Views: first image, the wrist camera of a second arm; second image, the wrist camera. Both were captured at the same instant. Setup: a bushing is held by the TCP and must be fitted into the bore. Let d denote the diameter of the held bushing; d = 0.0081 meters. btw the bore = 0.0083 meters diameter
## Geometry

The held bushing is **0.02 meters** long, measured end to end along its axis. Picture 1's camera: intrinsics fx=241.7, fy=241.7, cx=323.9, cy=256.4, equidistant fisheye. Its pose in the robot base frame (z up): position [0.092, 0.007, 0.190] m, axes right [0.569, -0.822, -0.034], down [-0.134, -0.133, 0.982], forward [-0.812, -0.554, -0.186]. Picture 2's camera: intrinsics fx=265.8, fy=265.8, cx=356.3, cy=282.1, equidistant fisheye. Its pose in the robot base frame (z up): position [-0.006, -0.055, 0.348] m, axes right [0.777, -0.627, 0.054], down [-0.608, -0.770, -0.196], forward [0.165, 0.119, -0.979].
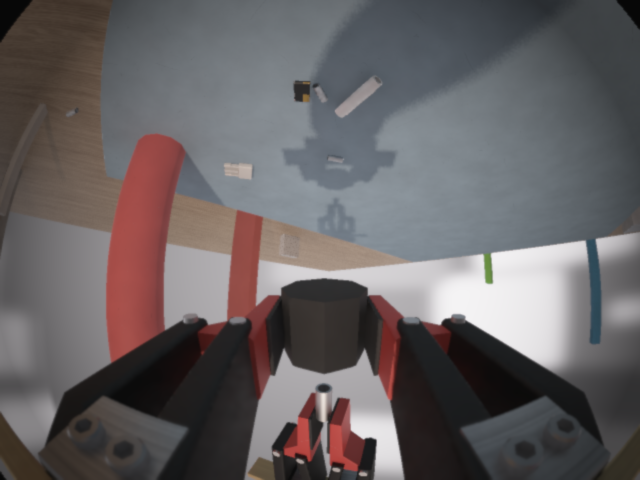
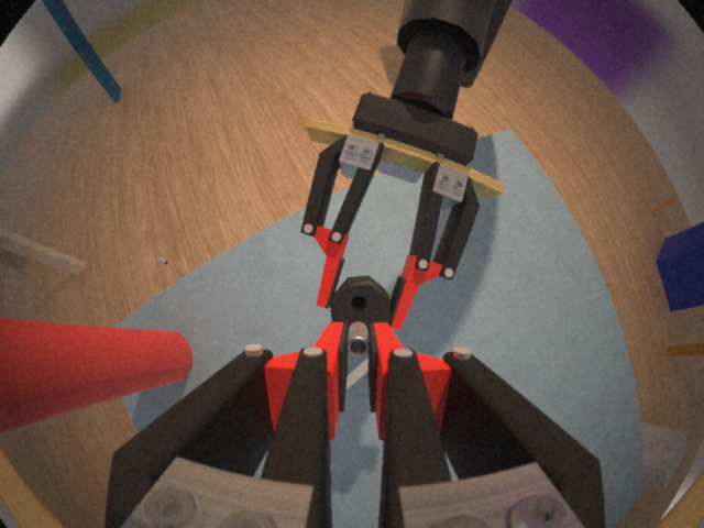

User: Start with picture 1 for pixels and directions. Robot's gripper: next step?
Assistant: Shift the bushing 0.20 cm to the left and 0.71 cm toward the viewer. Then push it straight in.
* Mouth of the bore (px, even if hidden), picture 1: [318, 358]
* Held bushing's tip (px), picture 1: [323, 388]
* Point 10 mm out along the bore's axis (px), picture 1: [319, 377]
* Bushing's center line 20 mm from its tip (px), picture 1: [323, 416]
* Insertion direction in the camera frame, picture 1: [0.00, -0.99, -0.14]
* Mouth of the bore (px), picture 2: [359, 303]
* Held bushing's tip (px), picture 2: [358, 330]
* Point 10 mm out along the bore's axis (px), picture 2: [359, 308]
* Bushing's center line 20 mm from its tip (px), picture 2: [358, 347]
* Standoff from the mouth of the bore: 2.18 cm
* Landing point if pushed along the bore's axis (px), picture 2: [358, 317]
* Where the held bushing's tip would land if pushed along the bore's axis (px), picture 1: [323, 350]

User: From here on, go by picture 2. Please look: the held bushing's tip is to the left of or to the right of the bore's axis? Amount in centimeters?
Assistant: Left, 0.03 cm
